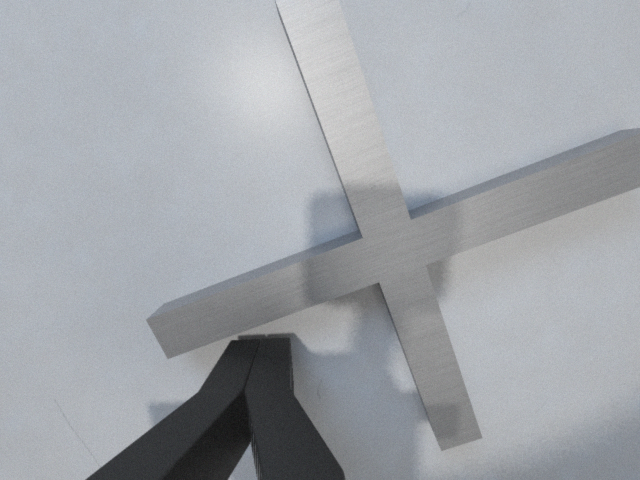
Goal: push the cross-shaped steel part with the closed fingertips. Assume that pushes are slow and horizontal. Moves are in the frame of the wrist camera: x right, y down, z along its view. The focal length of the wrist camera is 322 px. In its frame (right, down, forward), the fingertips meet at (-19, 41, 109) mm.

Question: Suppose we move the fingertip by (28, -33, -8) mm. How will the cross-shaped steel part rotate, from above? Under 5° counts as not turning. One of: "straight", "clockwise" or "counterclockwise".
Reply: clockwise
